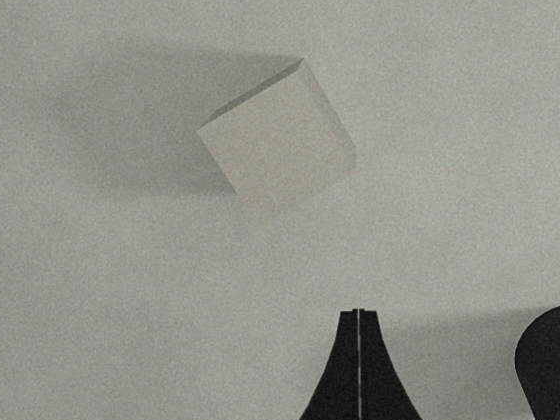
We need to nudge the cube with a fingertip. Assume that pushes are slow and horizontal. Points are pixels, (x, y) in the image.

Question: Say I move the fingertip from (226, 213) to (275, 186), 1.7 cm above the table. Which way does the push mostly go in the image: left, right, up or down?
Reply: right

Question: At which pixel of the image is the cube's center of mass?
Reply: (282, 139)

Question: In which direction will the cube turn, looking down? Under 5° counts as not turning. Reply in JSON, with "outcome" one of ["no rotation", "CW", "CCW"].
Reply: {"outcome": "CCW"}
